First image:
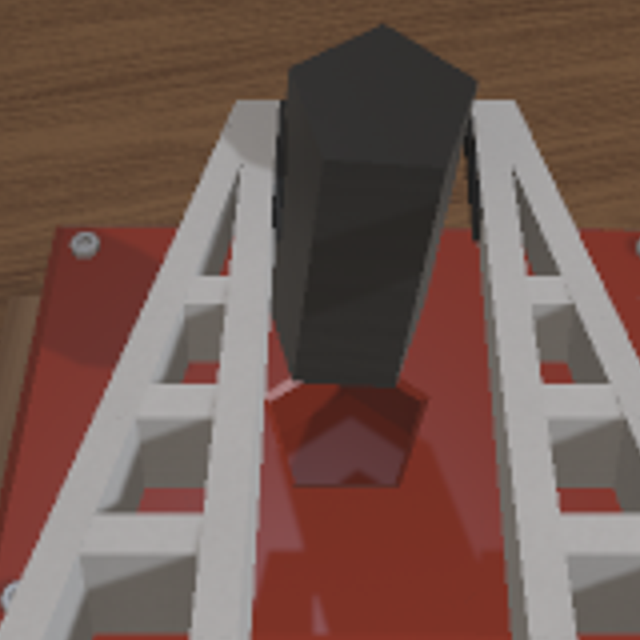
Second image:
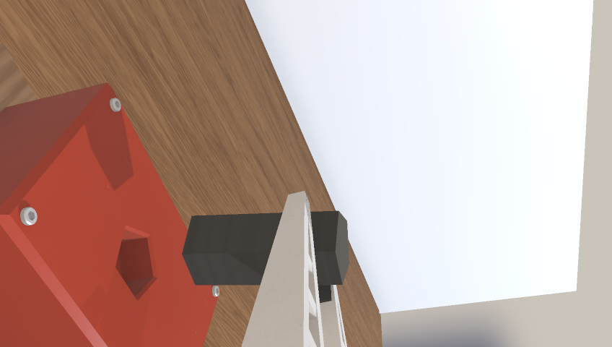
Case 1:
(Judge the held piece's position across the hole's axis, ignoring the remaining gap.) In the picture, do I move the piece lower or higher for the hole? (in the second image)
Move it lower in the picture.

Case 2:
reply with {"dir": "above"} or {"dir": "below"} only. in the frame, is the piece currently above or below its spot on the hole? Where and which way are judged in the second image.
{"dir": "above"}

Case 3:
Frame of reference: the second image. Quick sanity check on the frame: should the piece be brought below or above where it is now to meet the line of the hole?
Below

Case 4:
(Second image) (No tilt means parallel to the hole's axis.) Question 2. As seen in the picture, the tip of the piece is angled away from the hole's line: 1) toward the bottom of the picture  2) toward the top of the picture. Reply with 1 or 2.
2

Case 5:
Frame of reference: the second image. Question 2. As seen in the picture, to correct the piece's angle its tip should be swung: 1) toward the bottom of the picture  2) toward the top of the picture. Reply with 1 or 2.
1

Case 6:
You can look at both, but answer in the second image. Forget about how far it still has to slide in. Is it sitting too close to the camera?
No
